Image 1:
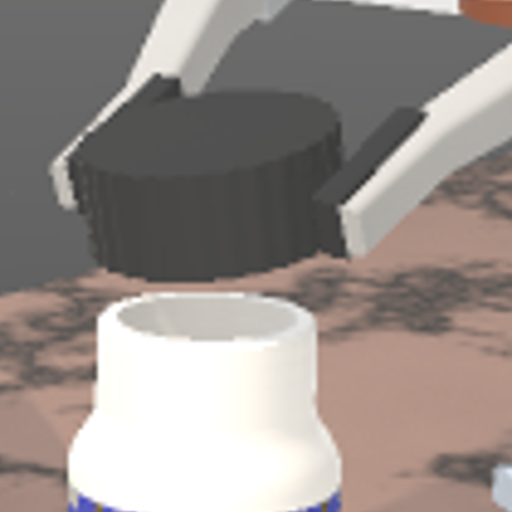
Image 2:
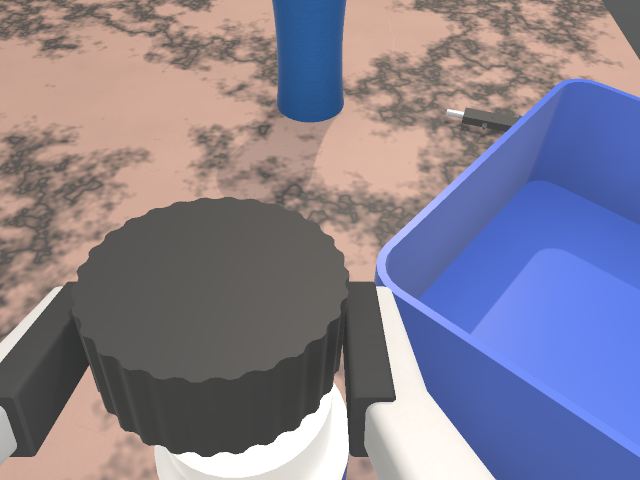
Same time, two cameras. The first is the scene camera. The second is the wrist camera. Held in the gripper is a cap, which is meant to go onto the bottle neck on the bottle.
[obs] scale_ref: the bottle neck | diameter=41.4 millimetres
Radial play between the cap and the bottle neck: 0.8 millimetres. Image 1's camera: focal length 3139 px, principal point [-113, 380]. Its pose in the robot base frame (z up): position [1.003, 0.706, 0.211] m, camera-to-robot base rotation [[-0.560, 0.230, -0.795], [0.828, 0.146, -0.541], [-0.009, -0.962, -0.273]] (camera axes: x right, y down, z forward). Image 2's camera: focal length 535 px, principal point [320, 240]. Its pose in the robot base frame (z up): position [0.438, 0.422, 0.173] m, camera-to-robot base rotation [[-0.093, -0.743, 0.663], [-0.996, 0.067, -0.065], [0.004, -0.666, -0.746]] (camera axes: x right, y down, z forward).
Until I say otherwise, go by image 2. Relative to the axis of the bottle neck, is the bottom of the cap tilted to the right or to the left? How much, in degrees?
Left, 6°
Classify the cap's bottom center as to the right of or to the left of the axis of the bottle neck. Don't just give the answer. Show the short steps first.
Bottom at [222, 345], bottle neck at [242, 381]
Gap along the axis ≈ 16.2 mm
Pushed straight on, it lands at [231, 382]
Its miss has a component of 10.9 px to the left
Scale that way ≈ 4.5 px/mm
Offset = 10.9 / 4.5 = 2.4 mm
Answer: Left
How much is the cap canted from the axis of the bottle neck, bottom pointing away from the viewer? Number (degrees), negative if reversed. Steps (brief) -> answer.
If it were straight, the cap would be seen about 32° from end-on
It's seen about 41° from end-on
Its top leans 41 - 32 = 9° away from the viewer, so its bottom points toward the viewer
Answer: -9
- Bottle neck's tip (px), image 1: [207, 317]
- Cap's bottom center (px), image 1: [220, 234]
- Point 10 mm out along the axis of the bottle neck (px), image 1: [208, 265]
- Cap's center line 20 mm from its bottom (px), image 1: [207, 133]
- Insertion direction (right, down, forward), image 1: [0.01, 0.96, 0.27]
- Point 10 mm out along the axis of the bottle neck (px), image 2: [237, 360]
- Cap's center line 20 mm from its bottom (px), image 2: [215, 272]
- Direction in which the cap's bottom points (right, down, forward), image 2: [-0.05, 0.79, 0.62]
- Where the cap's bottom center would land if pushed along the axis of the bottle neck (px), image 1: [218, 319]
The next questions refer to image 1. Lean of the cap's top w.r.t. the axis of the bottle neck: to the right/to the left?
Left
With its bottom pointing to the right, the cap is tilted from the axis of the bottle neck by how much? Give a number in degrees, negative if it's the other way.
8
